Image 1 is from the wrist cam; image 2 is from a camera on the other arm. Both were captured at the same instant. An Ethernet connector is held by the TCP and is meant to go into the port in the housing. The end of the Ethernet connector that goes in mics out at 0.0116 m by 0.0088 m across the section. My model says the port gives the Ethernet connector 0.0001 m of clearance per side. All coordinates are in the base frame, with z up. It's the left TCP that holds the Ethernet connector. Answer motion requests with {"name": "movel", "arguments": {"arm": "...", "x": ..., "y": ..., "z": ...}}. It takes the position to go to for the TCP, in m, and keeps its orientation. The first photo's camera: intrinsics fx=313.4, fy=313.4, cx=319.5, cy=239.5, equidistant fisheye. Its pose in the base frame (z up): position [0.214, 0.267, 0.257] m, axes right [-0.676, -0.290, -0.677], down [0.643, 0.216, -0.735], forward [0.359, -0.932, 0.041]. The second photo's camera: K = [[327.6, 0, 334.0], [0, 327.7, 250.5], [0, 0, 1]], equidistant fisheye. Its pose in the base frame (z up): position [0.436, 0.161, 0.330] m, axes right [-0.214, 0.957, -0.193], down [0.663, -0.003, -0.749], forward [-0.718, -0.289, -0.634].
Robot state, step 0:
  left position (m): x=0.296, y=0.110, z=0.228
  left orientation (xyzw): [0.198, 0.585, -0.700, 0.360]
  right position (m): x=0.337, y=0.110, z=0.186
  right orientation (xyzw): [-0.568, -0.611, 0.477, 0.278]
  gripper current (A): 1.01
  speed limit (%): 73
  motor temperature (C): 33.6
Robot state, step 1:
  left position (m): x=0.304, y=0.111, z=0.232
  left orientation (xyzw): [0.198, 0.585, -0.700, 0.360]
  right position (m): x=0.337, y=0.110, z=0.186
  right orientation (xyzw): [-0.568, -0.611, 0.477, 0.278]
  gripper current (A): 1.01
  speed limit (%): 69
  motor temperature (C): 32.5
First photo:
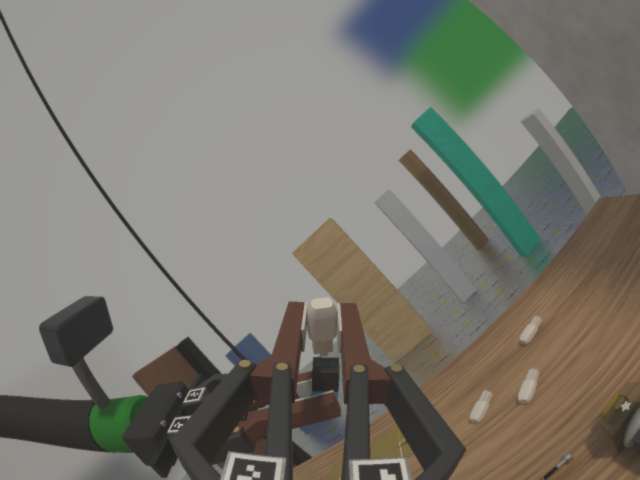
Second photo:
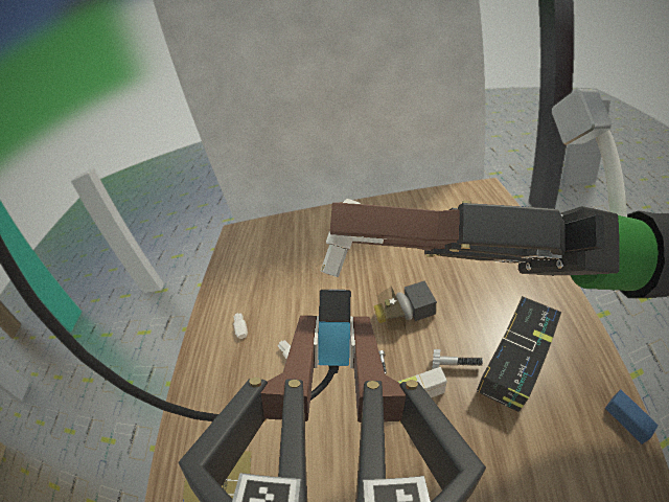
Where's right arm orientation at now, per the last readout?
[-0.568, -0.611, 0.477, 0.278]

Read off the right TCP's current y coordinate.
0.110

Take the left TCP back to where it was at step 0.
{"name": "movel", "arguments": {"arm": "left", "x": 0.296, "y": 0.110, "z": 0.228}}
